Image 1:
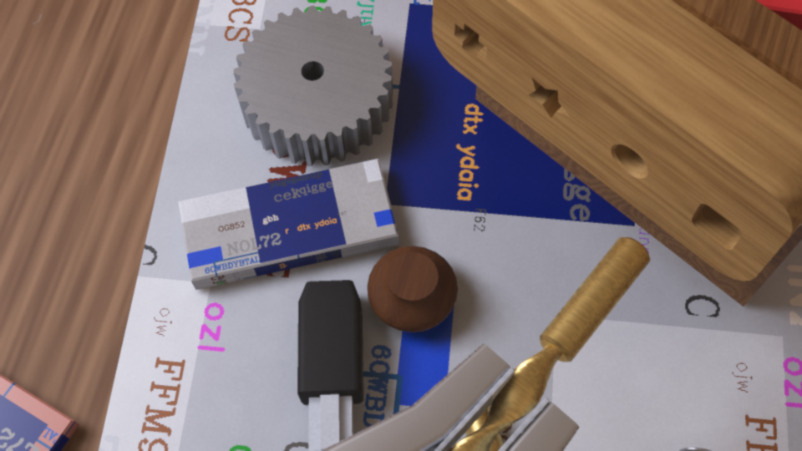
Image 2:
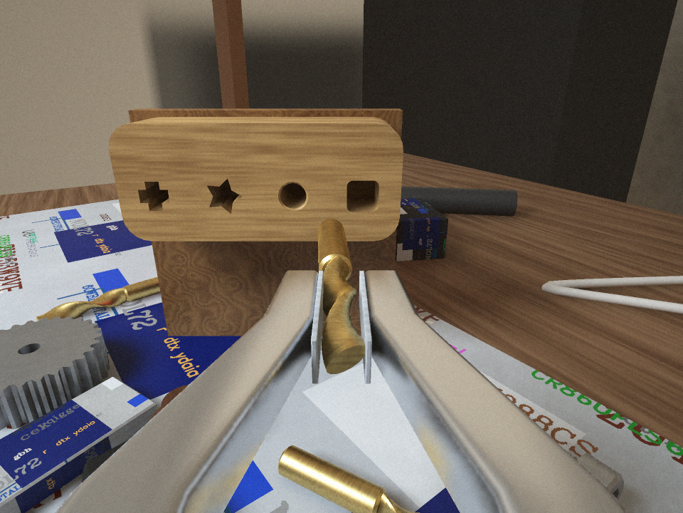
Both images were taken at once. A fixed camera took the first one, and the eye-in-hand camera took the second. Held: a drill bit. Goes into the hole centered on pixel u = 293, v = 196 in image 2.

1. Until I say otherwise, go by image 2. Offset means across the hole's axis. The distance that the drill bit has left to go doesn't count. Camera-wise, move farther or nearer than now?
Nearer

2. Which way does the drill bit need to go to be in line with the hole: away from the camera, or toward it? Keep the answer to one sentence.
It needs to go toward the camera.

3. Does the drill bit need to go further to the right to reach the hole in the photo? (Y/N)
N

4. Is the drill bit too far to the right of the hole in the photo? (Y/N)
Y

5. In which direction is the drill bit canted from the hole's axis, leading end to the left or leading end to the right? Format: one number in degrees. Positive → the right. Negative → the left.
-3.5

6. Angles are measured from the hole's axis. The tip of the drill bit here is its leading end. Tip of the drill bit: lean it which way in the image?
Right
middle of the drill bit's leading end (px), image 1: (635, 247)
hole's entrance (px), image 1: (629, 161)
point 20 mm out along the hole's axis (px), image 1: (574, 219)
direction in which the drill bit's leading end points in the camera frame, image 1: [0.64, -0.71, 0.30]
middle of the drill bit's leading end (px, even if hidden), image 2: (330, 230)
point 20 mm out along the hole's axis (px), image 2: (286, 213)
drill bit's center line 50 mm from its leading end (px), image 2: (339, 303)
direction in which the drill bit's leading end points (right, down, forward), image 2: [-0.06, -0.38, 0.92]
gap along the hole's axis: 12.2 mm
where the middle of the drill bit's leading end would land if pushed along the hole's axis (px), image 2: (331, 219)
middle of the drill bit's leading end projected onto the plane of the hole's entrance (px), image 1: (667, 212)
